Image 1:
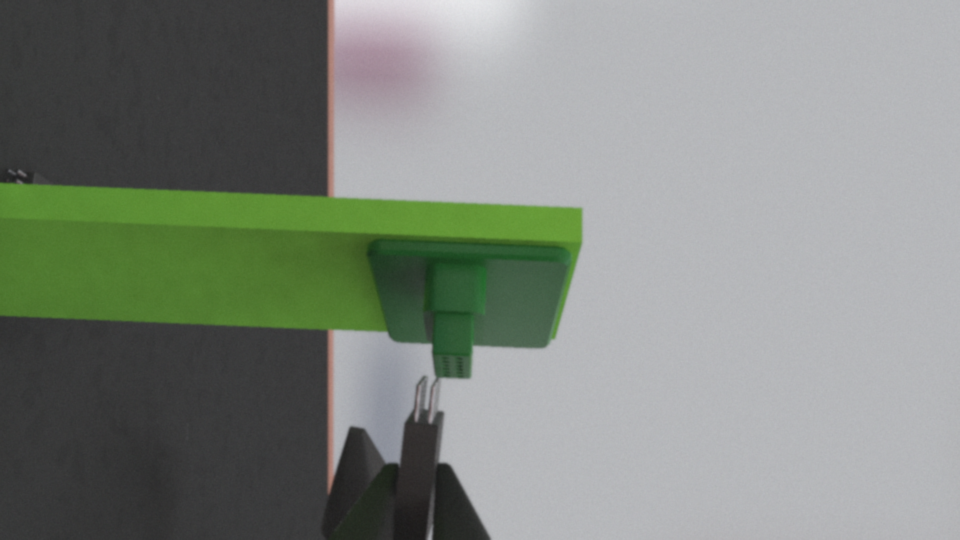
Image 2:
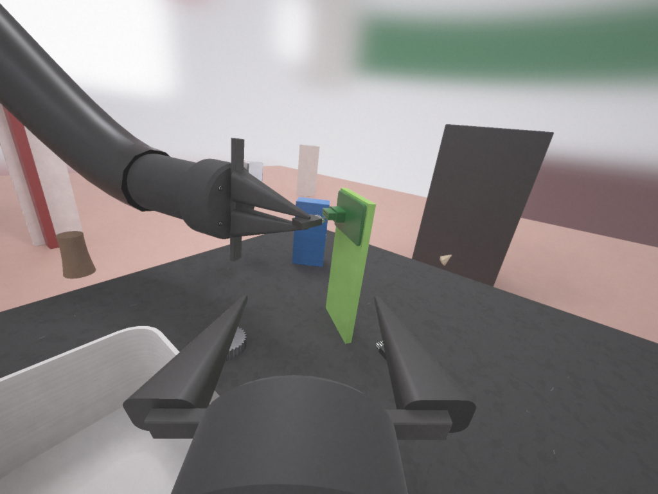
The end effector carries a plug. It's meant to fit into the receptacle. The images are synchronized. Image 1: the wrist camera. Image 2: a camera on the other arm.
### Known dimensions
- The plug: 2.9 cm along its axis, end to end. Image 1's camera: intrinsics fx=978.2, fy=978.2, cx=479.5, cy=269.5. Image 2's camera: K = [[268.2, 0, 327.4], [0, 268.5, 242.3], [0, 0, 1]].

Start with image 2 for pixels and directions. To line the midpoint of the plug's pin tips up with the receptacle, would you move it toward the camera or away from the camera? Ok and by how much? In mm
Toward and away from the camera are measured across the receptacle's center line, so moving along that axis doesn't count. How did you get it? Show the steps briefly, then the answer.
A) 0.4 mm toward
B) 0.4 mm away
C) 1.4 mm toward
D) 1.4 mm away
Image 2: tip at [322, 218], receptacle at [325, 214]
Image 1: tip at [429, 380], receptacle at [452, 367]
Let g be the gap along the axis, d the offset away from image 2's camera, and s the offset downward in image 2
s ≈ 3.9 mm
In image 2 it looks 3.0 mm out along the axis: 0.94 g + 0.34 d = 3.0
In image 1 it looks 2.6 mm out along the axis: 0.97 g - 0.24 d + 0.08 s = 2.6
Solving: g = 2.7 mm, d = 1.4 mm
Final answer: C
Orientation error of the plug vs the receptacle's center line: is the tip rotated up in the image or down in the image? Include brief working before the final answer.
Tip at [322, 218]
20 mm back along its center line: [304, 222]
If it were straight, that would be at [301, 218]
The difference has a component of 3.8 px down in the image
At about 1.1 px/mm, that's 3.8 / 1.1 = 3.5 mm
Its rear end leans asin(3.5 / 20) = 10° that way, so its tip points up in the image
Final answer: Up
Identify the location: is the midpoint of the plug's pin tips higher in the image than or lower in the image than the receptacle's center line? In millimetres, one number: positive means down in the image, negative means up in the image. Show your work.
Tip at [322, 218], receptacle at [325, 214]
Gap along the axis ≈ 2.7 mm
Pushed straight in, it lands at [324, 218]
Its miss has a component of 4.1 px down in the image
Scale that way ≈ 1.06 px/mm
Offset = 4.1 / 1.06 = 3.9 mm
Final answer: 3.9
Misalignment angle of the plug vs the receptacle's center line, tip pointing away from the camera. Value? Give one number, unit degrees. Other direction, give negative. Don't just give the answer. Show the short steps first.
If it were straight, the plug would be seen about 71° from end-on
It's seen about 52° from end-on
Its rear end leans 71 - 52 = 19° toward the camera, so its tip points away from the camera
Final answer: 19
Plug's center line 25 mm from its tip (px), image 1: [414, 515]
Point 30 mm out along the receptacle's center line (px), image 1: [443, 535]
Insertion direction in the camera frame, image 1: [0.04, -0.94, 0.35]
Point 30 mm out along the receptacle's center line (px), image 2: [294, 213]
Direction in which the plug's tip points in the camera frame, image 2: [0.76, -0.23, 0.61]
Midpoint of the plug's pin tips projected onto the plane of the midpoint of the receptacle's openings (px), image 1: [430, 366]
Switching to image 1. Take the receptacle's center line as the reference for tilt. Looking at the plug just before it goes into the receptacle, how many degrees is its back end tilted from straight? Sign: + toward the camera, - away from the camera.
-21°
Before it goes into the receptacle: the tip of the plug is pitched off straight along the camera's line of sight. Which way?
Toward the lens
